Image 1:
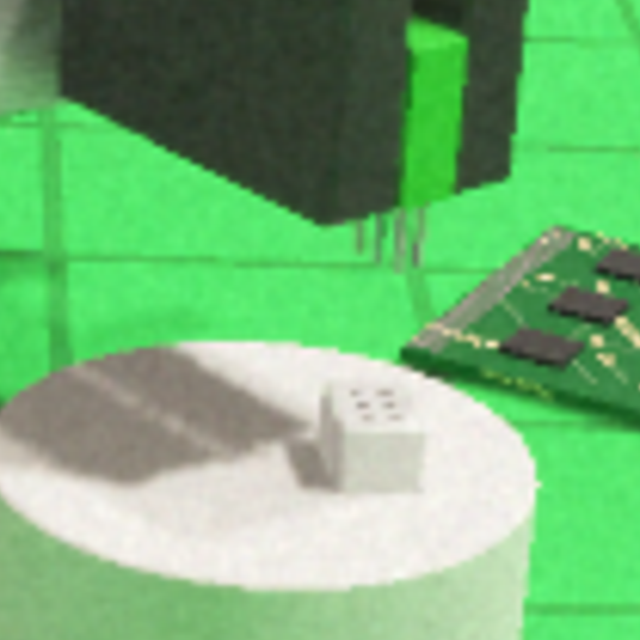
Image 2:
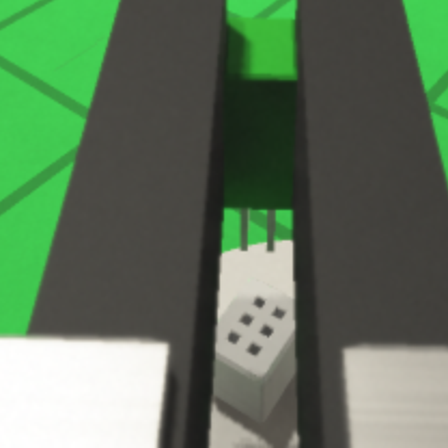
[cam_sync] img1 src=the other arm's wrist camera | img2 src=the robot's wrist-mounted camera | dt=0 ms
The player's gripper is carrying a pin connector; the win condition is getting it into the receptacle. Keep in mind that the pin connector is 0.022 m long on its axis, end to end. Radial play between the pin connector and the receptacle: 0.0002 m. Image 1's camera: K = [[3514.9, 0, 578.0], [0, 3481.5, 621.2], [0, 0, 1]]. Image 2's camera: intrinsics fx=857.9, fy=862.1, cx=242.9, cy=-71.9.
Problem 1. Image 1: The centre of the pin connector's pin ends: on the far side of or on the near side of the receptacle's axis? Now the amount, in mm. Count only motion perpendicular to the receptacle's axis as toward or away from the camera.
0 mm
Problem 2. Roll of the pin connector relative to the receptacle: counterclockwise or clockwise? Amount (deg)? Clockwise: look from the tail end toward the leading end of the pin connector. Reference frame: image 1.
counterclockwise, 30.8°
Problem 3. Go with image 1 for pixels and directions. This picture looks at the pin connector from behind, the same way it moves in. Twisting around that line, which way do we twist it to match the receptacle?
Clockwise.
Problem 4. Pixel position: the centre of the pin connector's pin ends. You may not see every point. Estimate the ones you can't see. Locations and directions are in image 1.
[388, 258]
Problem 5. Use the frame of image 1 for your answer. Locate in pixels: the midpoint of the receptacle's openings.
[375, 404]
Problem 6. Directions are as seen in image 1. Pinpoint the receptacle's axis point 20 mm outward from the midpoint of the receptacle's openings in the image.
[392, 202]
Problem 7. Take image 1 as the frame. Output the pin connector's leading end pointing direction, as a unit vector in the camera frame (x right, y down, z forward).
[-0.10, 0.87, 0.48]
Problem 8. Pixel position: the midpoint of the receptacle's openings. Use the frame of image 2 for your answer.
[256, 324]
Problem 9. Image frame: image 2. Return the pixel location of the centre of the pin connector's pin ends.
[257, 227]
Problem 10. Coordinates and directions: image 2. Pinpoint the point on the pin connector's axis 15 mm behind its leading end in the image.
[259, 107]
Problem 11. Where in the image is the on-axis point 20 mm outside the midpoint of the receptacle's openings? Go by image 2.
[259, 185]
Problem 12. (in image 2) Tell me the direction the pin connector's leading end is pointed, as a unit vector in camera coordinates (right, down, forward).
[0.00, 0.88, 0.48]
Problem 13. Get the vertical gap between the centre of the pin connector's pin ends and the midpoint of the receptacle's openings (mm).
14 mm
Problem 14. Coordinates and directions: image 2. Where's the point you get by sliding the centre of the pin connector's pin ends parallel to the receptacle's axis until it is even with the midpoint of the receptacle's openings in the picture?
[255, 325]
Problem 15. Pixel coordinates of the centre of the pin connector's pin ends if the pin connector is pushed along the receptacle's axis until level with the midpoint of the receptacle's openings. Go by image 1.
[375, 403]
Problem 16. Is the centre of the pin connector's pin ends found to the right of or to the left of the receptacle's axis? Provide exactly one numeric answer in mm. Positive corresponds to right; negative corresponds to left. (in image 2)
0
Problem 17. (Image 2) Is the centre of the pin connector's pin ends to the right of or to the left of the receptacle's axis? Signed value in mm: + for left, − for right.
0
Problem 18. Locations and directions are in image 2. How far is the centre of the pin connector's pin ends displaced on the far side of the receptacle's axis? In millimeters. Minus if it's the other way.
0
